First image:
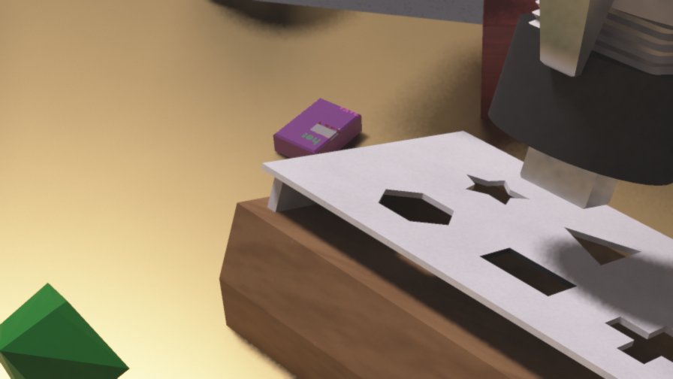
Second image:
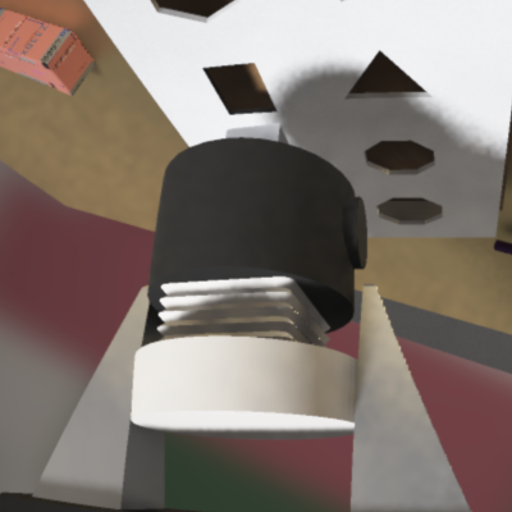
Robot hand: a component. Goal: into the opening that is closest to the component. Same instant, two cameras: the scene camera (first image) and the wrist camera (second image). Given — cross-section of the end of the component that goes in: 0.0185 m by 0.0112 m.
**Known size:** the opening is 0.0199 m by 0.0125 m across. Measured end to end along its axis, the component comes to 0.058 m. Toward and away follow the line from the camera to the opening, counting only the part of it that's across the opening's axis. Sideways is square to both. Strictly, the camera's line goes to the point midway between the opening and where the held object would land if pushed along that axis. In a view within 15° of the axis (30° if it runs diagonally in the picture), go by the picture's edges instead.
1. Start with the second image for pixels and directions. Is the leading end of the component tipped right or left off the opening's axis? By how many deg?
2 deg left
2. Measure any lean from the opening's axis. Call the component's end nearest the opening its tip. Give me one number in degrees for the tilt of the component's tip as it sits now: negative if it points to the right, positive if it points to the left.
+2°
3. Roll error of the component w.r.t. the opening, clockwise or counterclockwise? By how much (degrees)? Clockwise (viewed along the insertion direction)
0 deg
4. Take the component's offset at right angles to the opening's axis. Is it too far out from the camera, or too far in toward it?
Too far in toward the camera, 6.3 mm.
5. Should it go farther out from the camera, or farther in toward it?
Farther out from the camera, 6.3 mm.
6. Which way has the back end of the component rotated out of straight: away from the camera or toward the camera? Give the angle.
Toward the camera, 2°
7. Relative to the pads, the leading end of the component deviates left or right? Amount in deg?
3 deg left
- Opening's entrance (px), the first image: (528, 271)
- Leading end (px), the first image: (563, 191)
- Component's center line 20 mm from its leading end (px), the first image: (591, 111)
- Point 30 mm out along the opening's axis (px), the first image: (568, 152)
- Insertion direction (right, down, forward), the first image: [-0.24, 0.90, 0.37]
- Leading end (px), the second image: (265, 148)
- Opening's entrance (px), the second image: (241, 90)
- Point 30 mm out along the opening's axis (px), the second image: (219, 208)
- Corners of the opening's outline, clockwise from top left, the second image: (201, 67), (254, 62), (277, 111), (229, 115)
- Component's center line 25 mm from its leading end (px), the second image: (255, 259)
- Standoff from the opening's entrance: 17.8 mm
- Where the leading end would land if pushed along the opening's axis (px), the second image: (277, 80)
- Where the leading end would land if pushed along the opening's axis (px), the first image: (540, 258)
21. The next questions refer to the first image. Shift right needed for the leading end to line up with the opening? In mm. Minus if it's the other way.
-1.8
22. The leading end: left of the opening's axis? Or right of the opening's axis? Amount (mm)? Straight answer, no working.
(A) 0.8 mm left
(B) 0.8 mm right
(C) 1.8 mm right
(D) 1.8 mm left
C
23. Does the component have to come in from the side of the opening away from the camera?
Yes
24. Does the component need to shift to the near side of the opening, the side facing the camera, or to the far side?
near
